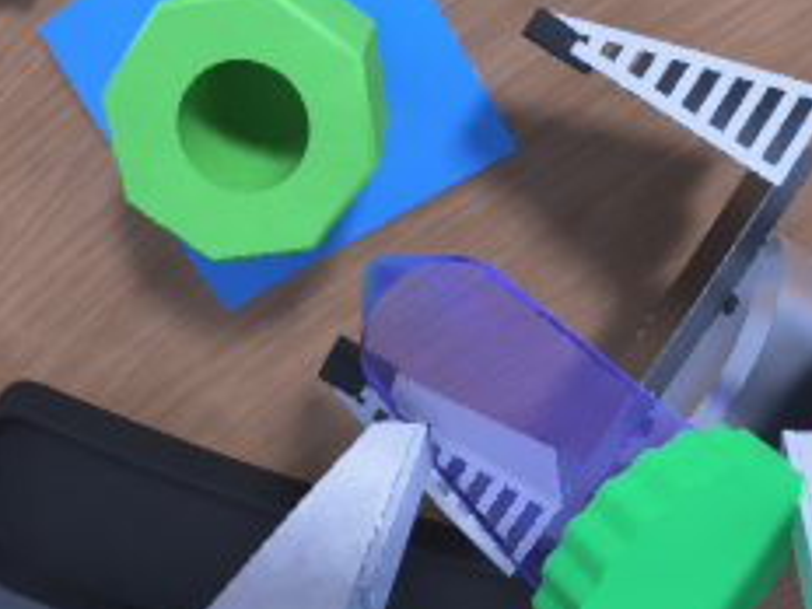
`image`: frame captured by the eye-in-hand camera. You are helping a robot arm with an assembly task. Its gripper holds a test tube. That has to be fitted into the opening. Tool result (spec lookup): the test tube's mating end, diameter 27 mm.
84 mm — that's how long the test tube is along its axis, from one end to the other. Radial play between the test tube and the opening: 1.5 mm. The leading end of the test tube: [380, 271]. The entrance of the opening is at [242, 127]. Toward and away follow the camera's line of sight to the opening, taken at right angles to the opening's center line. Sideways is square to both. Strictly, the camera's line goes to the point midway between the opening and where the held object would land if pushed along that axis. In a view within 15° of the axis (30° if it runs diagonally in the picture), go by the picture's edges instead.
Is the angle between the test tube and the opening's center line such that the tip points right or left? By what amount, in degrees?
23.8° left
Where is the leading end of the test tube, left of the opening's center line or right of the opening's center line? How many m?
0.0354 m right
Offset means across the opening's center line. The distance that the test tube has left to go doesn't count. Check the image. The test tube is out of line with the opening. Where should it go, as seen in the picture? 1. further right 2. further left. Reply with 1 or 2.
2
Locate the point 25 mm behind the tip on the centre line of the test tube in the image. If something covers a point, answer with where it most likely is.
[443, 337]
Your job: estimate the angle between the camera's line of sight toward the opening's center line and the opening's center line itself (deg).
20.9
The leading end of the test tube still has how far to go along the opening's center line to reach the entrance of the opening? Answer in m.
0.0395 m
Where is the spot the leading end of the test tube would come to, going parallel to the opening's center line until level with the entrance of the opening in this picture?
[390, 191]
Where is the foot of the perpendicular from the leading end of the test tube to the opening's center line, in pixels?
[195, 194]
